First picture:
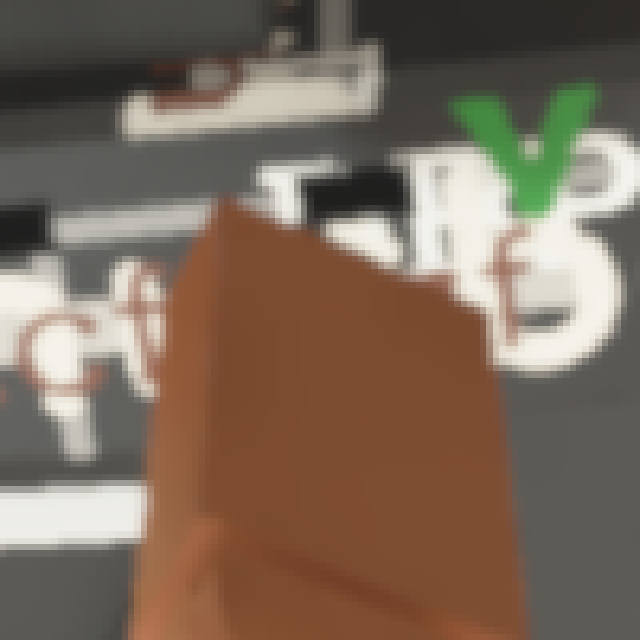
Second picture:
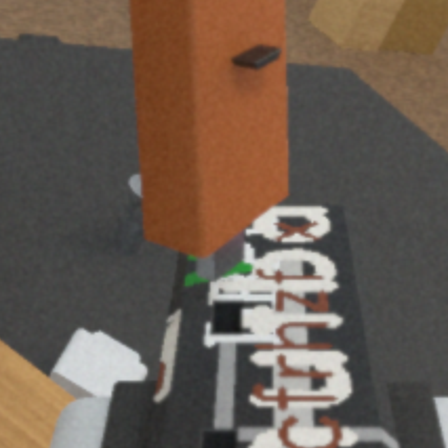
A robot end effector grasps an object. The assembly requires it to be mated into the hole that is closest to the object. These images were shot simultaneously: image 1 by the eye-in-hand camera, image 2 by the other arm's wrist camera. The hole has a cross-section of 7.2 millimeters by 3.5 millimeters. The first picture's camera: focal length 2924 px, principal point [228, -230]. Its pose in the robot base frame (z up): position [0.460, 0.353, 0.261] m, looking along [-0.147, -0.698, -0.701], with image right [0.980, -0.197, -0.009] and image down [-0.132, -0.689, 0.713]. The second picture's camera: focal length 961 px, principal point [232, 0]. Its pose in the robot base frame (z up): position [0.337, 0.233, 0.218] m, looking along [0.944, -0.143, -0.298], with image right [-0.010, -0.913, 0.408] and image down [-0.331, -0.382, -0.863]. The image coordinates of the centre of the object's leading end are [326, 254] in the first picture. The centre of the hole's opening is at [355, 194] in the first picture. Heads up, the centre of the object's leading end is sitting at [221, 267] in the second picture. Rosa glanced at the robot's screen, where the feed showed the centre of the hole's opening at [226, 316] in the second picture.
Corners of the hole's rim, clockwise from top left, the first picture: [296, 176], [408, 164], [414, 212], [303, 224]
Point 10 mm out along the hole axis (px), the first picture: [357, 273]
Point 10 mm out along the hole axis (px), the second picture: [225, 244]
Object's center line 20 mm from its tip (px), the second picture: [215, 112]
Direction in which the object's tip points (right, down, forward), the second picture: [0.03, 0.96, 0.26]
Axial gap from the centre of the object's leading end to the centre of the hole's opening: 8.0 mm
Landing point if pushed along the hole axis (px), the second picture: [223, 326]
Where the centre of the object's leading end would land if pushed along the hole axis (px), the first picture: [325, 192]
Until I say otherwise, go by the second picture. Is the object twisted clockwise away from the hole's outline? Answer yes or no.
Yes
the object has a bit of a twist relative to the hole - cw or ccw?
cw
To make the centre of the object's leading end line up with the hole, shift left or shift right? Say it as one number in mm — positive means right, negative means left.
+0.5
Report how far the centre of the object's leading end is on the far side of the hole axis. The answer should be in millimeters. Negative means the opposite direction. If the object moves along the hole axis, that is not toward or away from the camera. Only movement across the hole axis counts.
-1.9
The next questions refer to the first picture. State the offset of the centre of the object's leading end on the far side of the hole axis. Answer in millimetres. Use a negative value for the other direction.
-0.2
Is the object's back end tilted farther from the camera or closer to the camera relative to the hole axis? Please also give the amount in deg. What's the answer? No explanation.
1° closer
